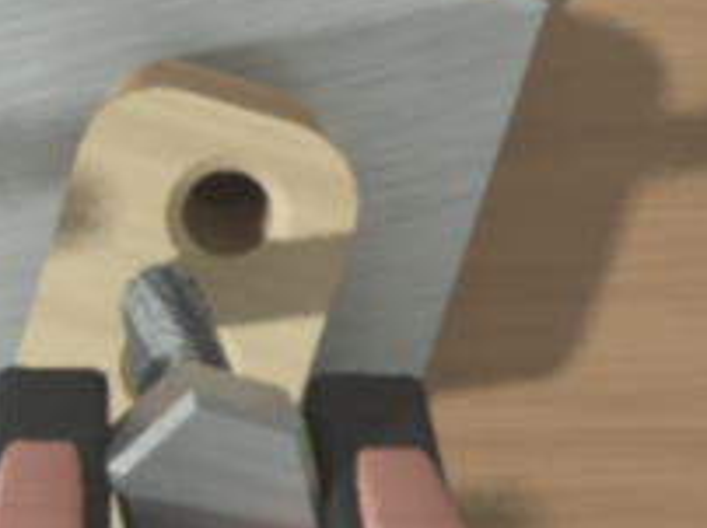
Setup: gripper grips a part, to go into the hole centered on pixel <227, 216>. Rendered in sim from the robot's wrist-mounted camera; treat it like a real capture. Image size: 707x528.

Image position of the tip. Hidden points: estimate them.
(161, 303)
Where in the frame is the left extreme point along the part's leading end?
(121, 302)
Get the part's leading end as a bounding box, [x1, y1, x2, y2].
[122, 264, 201, 341]
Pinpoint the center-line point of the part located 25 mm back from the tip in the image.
(179, 364)
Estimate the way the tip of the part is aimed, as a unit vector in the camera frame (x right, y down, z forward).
[0.01, -0.10, 0.99]
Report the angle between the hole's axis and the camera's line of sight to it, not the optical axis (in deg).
11.0
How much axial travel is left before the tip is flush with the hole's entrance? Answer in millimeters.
Can't tell exactly from nearly end-on: about 0 to 9 mm. A look from the side would help.
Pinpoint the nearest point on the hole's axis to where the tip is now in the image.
(228, 221)
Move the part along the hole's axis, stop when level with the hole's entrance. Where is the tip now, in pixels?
(162, 297)
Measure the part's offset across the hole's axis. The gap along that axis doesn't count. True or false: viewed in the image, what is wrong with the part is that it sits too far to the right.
False
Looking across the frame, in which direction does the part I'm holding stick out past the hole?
To the left.
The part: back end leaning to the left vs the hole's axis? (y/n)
No
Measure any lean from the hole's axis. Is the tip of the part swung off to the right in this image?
No.
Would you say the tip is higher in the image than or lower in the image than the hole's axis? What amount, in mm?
10 mm lower
